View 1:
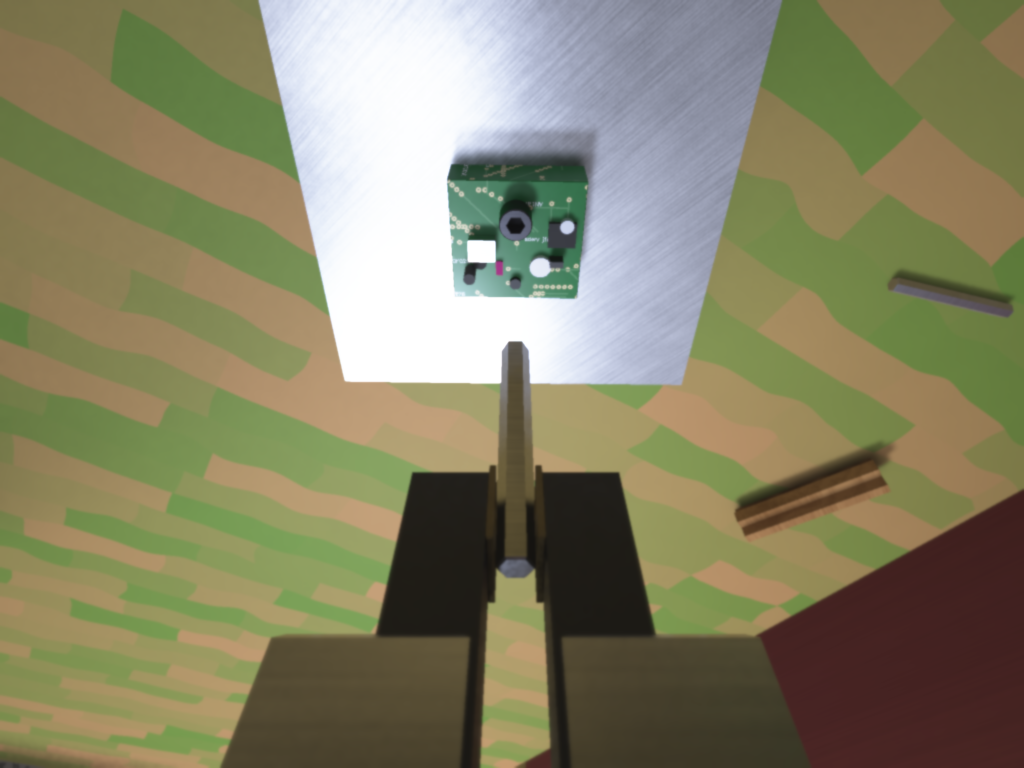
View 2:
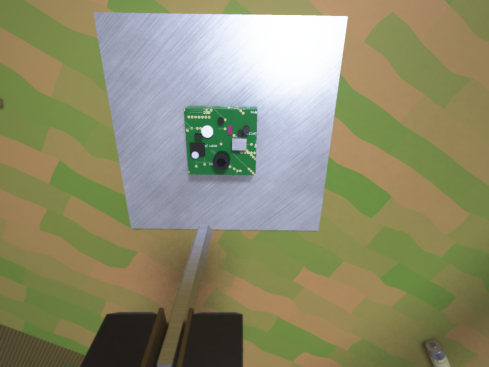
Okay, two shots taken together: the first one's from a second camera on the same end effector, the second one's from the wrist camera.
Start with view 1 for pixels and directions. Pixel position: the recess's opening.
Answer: (515, 225)
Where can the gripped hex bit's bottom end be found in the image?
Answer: (515, 349)
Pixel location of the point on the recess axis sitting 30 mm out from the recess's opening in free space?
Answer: (515, 270)
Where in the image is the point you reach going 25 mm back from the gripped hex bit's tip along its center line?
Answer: (515, 430)
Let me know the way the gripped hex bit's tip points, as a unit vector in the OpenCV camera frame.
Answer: [0.00, -0.63, 0.78]
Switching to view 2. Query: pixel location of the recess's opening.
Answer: (221, 162)
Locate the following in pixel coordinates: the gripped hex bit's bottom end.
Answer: (204, 229)
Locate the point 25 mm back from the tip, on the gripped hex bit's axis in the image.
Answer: (192, 275)
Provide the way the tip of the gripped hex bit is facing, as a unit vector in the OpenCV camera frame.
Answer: [0.00, -0.38, 0.93]
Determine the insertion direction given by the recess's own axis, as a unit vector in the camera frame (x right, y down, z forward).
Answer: [0.00, -0.38, 0.93]
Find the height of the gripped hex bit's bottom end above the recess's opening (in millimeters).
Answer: 72.4
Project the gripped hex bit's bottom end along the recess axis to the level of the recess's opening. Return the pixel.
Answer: (221, 167)
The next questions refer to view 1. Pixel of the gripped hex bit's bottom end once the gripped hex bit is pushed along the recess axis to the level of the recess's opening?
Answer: (515, 215)
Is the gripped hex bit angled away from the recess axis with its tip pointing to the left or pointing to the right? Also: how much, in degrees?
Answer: 0 deg
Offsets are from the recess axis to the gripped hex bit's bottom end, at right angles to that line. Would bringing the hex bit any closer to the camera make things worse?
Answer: Yes
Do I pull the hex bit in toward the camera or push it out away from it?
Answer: Push it out away from the camera, 3.5 mm.
